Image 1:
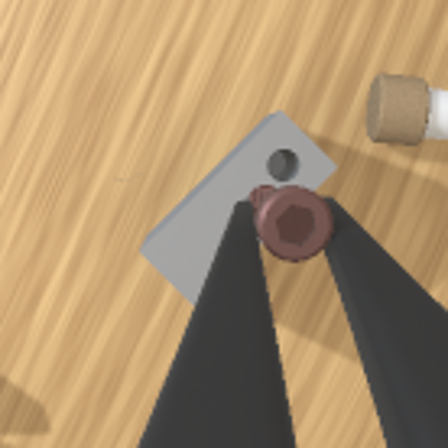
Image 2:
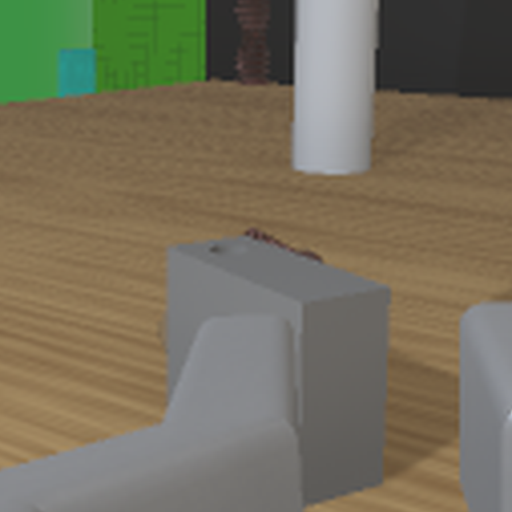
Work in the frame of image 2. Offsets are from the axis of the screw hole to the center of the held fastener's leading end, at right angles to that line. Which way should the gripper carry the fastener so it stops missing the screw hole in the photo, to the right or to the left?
It should carry it to the left.

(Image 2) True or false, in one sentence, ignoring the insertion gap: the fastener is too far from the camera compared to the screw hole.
False, it is not too far from the camera.

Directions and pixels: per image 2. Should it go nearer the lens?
No

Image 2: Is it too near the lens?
Yes
